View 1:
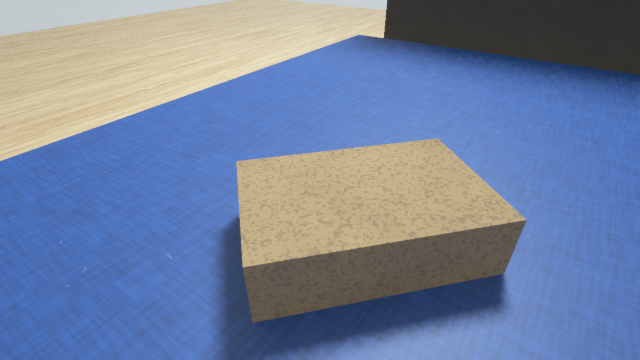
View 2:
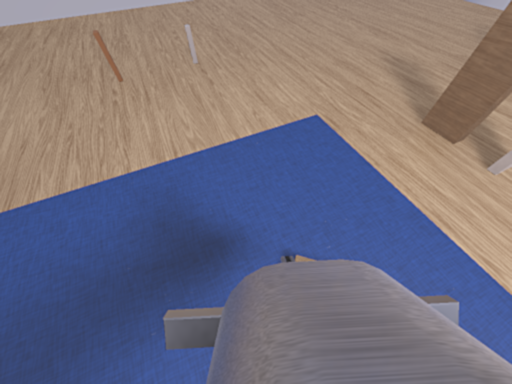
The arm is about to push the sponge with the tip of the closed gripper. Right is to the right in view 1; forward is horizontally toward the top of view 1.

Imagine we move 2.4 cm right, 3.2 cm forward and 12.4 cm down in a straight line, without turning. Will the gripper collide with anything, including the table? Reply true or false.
true
